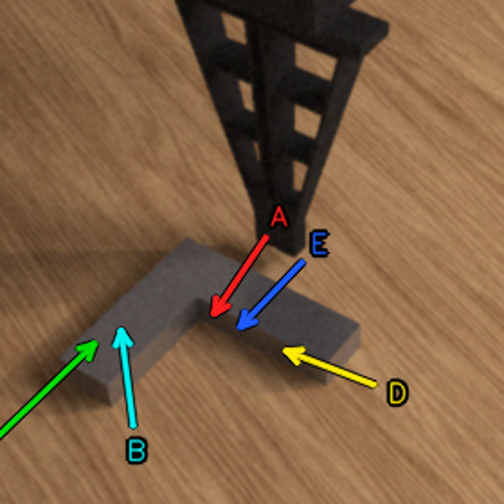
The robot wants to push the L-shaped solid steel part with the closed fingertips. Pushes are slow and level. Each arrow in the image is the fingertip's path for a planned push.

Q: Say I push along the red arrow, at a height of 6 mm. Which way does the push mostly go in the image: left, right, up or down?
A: down

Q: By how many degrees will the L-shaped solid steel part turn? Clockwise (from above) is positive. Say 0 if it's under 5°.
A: 0
